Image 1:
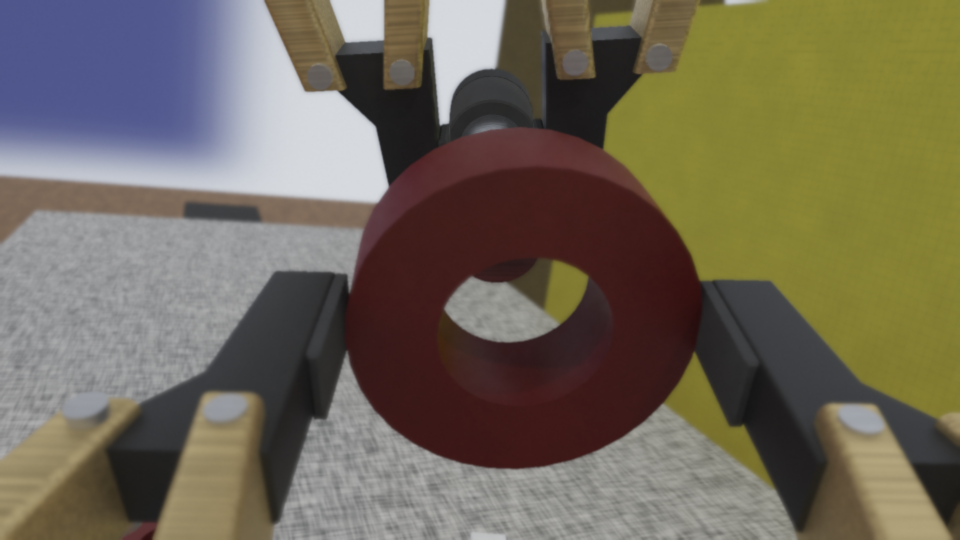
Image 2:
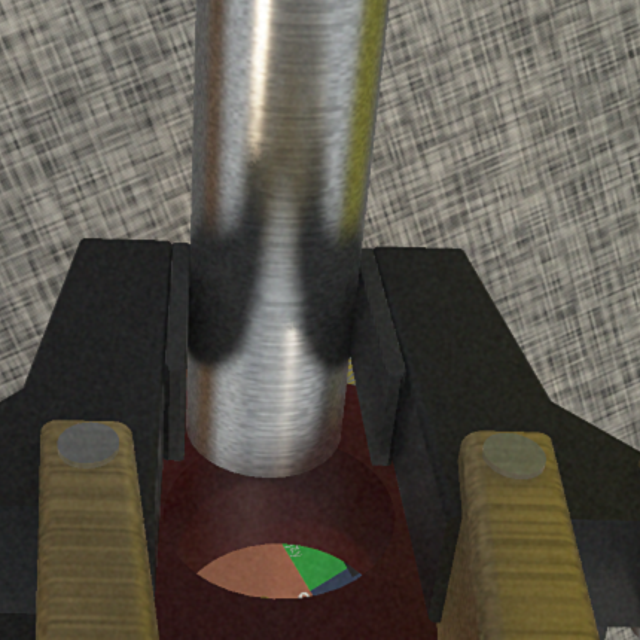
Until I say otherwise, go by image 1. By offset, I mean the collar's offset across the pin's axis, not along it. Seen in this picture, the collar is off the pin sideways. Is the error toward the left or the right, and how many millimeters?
Toward the right, 2.5 mm
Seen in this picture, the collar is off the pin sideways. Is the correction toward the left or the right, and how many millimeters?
Toward the left, 2.5 mm
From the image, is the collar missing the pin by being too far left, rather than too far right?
No
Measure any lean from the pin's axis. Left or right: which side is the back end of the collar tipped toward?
Right
